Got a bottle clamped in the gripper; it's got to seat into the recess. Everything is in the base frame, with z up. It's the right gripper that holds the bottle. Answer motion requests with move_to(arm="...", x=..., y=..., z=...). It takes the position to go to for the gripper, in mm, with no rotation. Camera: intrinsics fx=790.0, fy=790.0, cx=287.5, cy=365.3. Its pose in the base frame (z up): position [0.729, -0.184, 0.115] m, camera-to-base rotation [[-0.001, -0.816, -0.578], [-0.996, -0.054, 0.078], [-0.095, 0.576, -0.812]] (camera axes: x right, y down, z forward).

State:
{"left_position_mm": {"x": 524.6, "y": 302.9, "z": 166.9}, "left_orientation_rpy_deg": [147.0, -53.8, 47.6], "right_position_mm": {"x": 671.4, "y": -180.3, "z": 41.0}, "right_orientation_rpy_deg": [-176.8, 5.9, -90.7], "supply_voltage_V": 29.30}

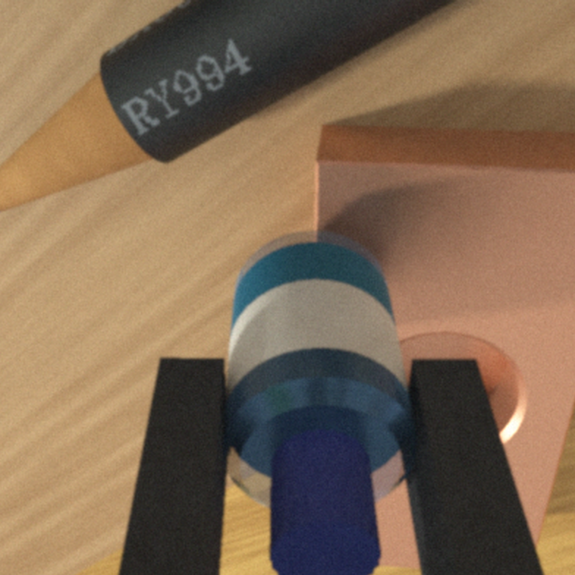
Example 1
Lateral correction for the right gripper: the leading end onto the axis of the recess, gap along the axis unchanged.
move_to(arm="right", x=649.7, y=-200.7, z=41.0)
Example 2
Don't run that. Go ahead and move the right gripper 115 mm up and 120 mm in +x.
move_to(arm="right", x=791.4, y=-180.3, z=156.0)
